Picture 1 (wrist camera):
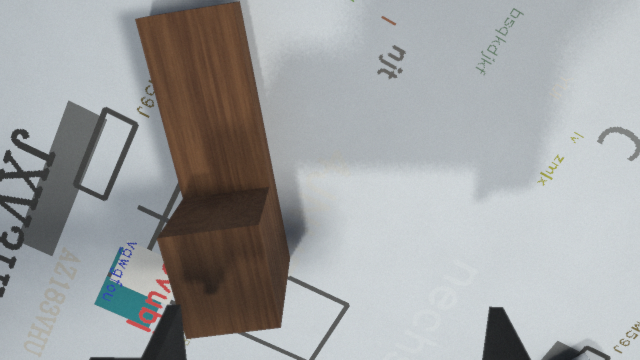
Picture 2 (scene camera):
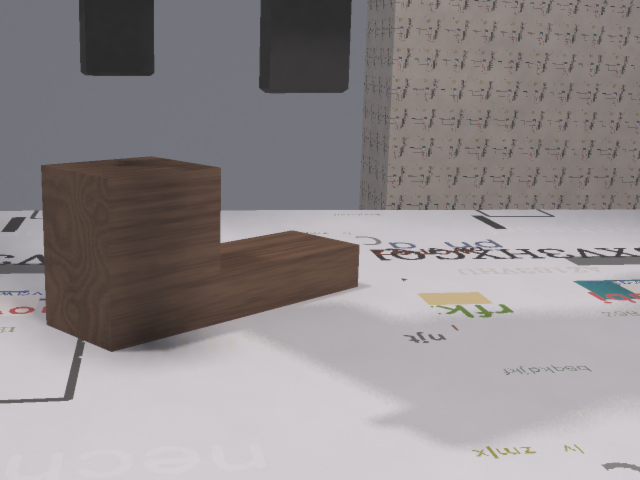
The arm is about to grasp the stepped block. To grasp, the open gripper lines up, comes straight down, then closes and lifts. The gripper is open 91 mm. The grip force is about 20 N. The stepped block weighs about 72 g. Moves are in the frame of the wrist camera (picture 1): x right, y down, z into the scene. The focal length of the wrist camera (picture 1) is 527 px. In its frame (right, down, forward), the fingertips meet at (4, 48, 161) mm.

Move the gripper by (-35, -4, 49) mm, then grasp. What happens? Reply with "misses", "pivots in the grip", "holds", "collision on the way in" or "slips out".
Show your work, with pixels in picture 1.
Open fingertips: (128, 288) and (356, 289)
Their height above the table: 32 mm
Way in: clear.
The fingers overlap it by 20 mm from their tips.
Width at the pads: 38 mm
Once gripped, the pads press on it about 5° from head-on.
Weight: about 72 g
Center of mass: (225, 198), 35 mm horizontally from the middle of where it's gripped
The pads can hold that.
Answer: holds
